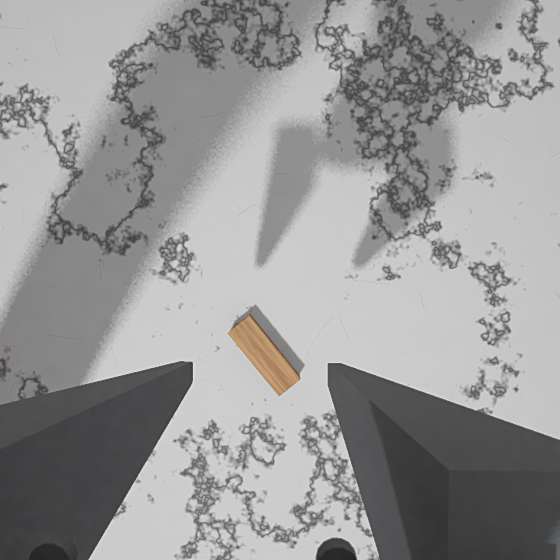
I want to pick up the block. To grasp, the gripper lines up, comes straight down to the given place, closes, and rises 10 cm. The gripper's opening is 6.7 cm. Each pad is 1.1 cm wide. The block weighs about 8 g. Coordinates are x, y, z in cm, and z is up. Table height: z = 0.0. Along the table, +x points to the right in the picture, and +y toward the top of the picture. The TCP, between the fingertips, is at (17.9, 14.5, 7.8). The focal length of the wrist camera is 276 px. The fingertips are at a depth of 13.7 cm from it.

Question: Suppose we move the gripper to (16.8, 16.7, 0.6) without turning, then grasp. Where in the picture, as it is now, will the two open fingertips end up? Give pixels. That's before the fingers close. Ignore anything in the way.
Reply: (209, 310) and (297, 311)

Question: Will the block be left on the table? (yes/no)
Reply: yes

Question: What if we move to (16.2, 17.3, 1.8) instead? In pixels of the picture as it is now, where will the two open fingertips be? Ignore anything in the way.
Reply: (196, 303) and (290, 304)

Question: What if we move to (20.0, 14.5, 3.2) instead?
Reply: (246, 347) and (347, 348)
